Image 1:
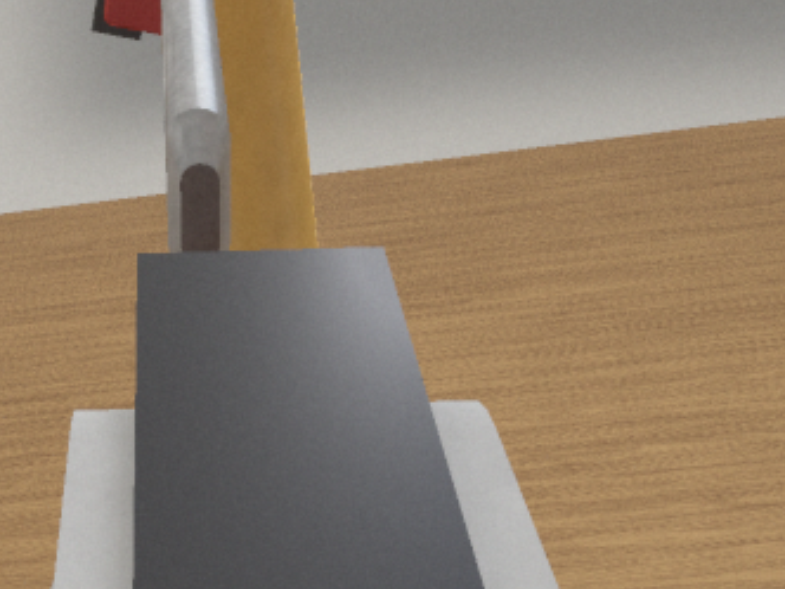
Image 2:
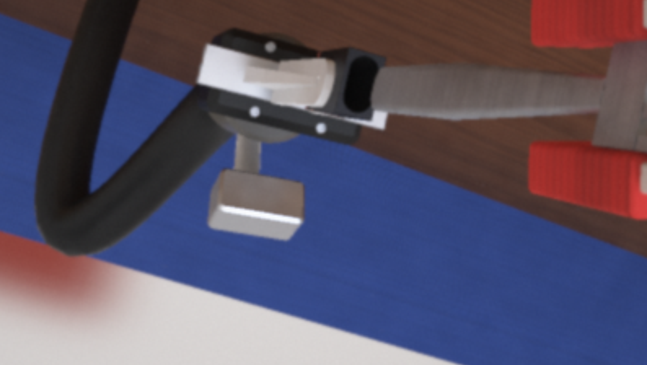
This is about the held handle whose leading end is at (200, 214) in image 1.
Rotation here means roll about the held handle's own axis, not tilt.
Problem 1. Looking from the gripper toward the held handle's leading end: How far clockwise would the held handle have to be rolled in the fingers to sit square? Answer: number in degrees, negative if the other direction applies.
-13
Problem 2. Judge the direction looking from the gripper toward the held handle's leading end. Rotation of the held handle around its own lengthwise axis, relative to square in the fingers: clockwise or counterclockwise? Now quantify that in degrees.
13 degrees clockwise
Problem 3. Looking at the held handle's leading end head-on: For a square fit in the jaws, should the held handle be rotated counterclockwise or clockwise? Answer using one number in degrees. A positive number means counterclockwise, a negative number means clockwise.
-13
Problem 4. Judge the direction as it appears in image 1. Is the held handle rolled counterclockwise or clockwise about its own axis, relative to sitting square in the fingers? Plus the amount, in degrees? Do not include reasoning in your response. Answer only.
13 degrees counterclockwise
